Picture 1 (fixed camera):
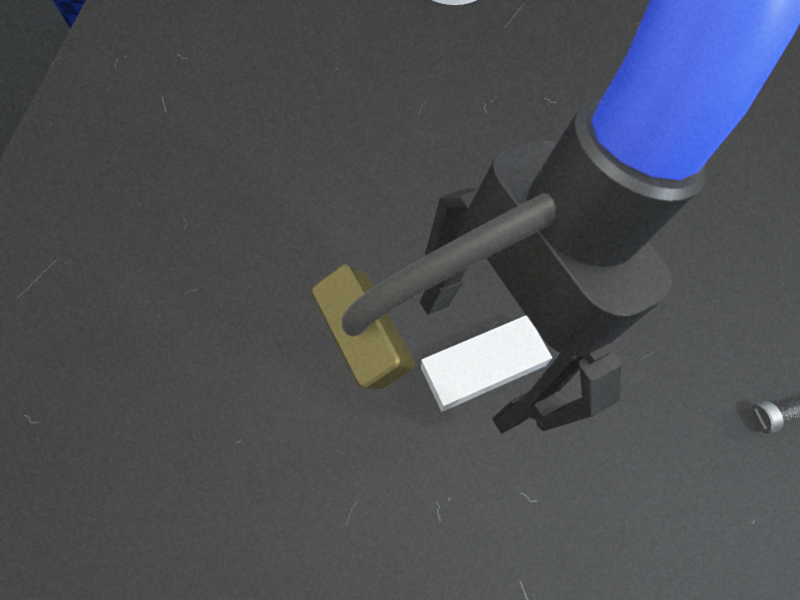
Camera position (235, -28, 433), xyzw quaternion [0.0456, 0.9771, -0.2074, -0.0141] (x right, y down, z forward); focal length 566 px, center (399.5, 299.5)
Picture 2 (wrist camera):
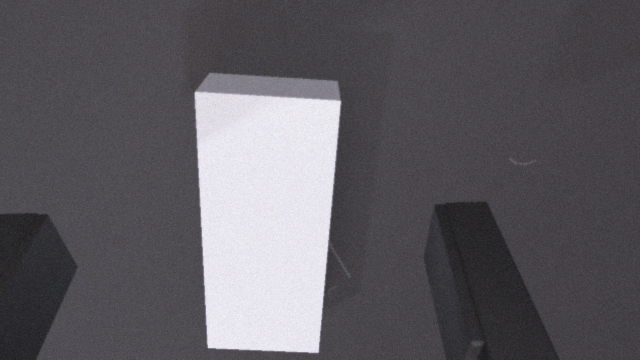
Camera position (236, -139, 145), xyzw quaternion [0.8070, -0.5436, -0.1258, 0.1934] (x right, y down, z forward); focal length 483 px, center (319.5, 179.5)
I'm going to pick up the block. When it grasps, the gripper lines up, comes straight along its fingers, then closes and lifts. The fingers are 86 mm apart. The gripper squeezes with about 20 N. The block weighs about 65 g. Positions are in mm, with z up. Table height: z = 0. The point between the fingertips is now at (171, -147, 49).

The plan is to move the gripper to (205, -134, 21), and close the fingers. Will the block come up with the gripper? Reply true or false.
false
